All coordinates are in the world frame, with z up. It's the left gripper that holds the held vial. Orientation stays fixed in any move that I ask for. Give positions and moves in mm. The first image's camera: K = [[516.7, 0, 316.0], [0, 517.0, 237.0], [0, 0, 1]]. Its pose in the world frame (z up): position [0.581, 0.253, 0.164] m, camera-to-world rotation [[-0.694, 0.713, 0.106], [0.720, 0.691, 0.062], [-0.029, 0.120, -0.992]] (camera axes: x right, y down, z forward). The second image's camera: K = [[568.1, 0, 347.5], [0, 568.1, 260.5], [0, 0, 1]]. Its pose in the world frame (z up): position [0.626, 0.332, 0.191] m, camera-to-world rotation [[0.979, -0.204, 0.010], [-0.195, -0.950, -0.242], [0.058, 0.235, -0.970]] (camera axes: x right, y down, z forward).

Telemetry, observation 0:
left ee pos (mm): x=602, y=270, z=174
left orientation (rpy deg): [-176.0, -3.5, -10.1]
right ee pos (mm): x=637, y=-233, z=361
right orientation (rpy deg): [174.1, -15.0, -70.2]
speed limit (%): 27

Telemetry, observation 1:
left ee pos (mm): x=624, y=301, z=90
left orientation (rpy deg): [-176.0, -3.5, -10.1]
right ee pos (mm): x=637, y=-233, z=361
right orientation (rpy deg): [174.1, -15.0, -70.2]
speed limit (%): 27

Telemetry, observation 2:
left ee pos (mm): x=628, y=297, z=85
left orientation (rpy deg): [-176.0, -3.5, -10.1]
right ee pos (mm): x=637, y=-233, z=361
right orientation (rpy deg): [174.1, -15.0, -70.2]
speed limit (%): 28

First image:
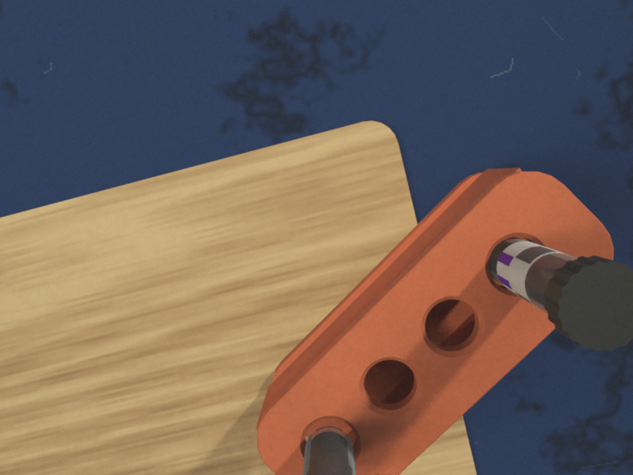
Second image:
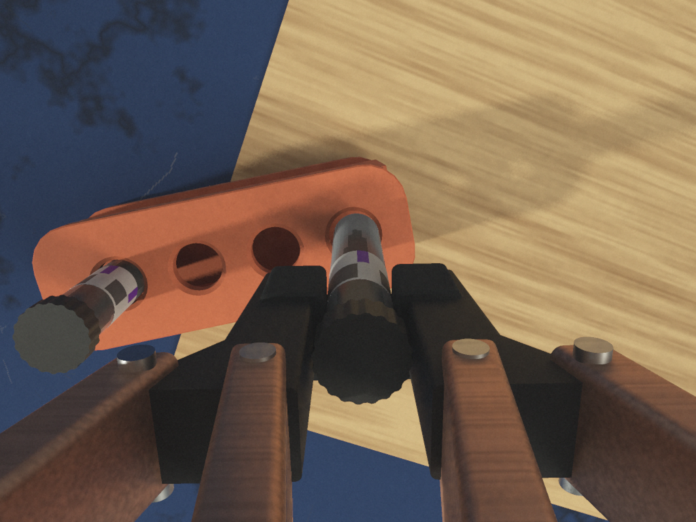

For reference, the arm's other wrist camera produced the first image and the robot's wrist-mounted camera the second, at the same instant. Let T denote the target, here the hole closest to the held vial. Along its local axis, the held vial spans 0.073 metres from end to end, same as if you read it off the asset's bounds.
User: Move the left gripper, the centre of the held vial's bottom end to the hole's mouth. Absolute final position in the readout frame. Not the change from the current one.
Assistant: x=627, y=297, z=84
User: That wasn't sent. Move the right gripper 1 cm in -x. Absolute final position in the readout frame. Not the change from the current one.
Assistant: x=627, y=-233, z=361
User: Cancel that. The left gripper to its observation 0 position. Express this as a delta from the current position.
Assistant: x=-26, y=-27, z=89
